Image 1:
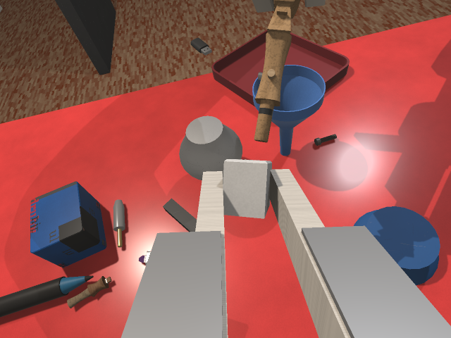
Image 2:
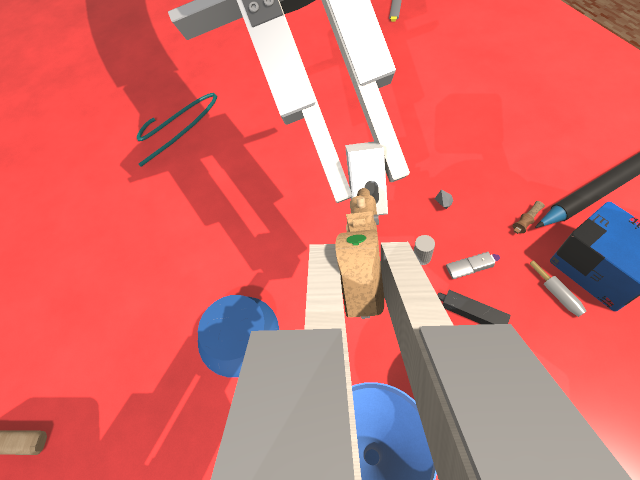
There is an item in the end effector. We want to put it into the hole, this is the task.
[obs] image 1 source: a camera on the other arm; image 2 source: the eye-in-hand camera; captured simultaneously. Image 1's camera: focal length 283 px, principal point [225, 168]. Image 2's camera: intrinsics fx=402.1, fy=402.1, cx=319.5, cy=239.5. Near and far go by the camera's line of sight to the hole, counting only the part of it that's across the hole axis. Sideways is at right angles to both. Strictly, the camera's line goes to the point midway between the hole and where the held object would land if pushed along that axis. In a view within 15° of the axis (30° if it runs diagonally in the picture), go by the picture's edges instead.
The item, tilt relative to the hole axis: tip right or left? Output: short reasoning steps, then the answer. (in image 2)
Tip at [364, 199]
50 mm back along its center line: [362, 240]
If it were straight, that would be at [378, 238]
The difference has a component of 15.9 px left
At about 2.77 px/mm, that's 15.9 / 2.77 = 5.7 mm
Its back end leans asin(5.7 / 50) = 7° that way, so its tip points right
Answer: Right

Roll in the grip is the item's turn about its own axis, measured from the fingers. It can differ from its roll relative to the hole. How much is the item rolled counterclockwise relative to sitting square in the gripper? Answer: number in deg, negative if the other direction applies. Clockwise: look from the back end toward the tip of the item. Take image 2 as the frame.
7
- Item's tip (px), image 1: [260, 141]
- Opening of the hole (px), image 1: [249, 159]
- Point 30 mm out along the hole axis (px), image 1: [253, 95]
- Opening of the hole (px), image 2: [371, 193]
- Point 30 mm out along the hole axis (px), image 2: [380, 211]
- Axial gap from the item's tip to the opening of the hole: 9.0 mm
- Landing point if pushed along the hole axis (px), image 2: [362, 194]
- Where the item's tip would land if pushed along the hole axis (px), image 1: [259, 160]
